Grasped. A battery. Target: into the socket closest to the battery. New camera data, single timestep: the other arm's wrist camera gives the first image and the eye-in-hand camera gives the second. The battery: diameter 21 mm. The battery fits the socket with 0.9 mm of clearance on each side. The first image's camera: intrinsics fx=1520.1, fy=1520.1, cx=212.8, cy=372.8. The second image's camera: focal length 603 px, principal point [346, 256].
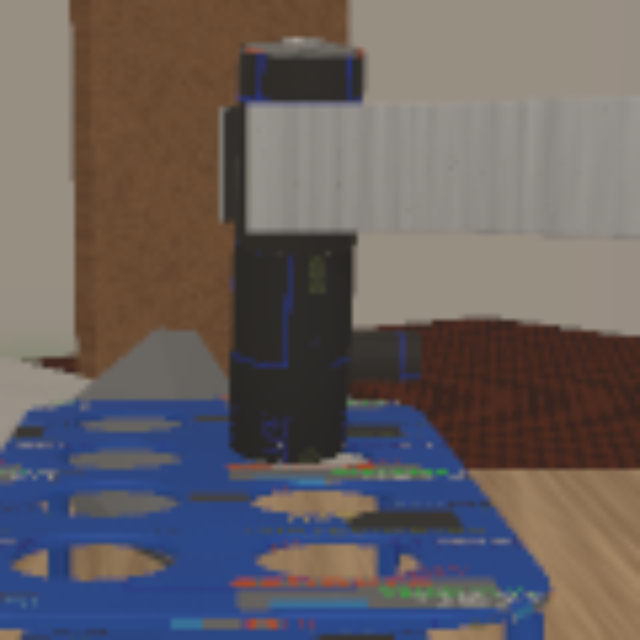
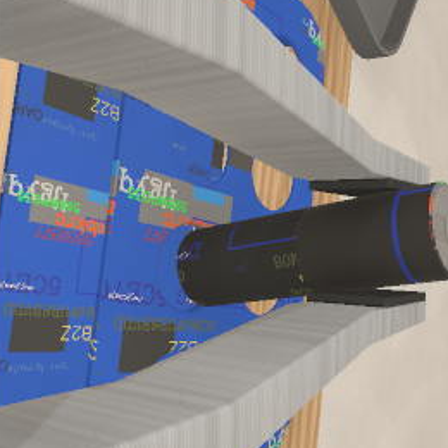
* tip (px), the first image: [286, 445]
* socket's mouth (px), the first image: [306, 453]
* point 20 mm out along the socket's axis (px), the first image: [307, 343]
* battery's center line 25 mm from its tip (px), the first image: [292, 310]
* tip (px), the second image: [204, 267]
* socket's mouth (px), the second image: [190, 267]
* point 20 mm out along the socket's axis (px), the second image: [249, 271]
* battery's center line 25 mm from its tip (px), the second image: [279, 256]
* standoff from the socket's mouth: 1.6 mm
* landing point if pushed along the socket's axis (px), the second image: [199, 267]
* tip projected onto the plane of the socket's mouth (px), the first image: [286, 454]
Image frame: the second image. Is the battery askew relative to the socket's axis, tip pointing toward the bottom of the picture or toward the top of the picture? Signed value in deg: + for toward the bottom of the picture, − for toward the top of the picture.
9
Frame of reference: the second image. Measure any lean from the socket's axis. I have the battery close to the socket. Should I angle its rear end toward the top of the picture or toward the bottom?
Bottom
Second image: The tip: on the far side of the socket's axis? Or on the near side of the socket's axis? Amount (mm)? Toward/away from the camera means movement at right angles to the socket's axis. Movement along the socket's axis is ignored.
3.7 mm to the far side
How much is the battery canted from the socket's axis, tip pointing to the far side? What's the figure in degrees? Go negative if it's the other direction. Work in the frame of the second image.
1
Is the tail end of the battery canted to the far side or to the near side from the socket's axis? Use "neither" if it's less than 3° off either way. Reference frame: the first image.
near side
